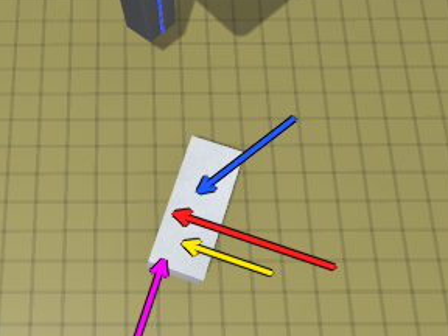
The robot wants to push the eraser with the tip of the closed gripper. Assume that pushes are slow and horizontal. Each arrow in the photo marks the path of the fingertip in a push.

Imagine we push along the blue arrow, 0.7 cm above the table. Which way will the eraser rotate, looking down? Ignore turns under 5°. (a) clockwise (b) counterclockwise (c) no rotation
b
